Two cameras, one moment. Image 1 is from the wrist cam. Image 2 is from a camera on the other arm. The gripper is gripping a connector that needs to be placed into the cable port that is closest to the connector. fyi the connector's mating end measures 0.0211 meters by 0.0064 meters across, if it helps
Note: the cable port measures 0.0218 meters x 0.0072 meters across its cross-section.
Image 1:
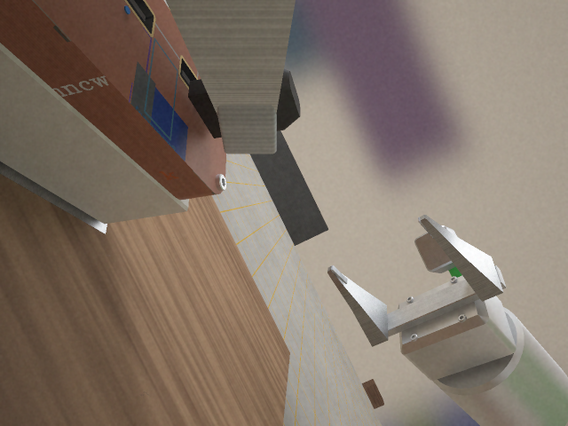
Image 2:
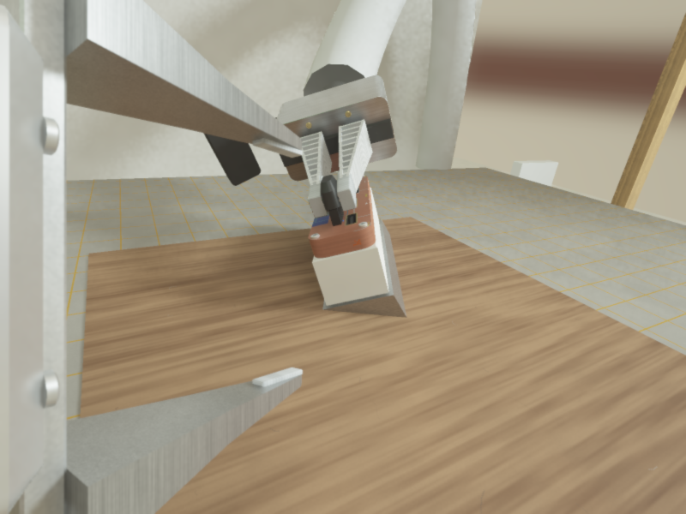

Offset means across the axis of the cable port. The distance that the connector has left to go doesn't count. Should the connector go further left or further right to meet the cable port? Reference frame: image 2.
right
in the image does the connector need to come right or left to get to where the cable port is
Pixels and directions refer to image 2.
right
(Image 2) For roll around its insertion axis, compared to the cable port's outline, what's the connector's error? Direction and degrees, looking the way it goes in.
Clockwise 3°
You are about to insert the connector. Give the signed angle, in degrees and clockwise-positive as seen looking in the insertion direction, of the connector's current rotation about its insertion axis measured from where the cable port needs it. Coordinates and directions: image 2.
+3°
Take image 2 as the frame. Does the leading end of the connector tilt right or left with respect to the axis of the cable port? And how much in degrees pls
0 degrees
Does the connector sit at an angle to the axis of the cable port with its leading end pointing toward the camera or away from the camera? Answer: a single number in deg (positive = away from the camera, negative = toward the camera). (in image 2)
2
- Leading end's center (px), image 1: (202, 111)
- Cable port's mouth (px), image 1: (196, 89)
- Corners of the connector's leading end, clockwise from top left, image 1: (189, 80), (214, 124), (213, 139), (187, 96)
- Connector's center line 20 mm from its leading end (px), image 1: (261, 100)
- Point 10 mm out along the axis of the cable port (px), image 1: (224, 82)
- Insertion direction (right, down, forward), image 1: [-0.96, 0.14, 0.25]
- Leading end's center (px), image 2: (338, 219)
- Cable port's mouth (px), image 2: (351, 219)
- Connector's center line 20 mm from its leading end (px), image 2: (330, 193)
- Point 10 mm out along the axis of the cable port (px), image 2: (347, 205)
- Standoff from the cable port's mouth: 2.0 mm
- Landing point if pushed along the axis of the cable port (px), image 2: (339, 222)
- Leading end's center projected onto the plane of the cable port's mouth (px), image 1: (196, 112)
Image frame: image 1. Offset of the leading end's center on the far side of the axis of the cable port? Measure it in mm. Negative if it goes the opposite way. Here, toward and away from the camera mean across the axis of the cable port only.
-5.1
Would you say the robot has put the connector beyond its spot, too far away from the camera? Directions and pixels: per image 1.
No
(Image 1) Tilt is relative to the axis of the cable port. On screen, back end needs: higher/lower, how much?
Higher, 2°
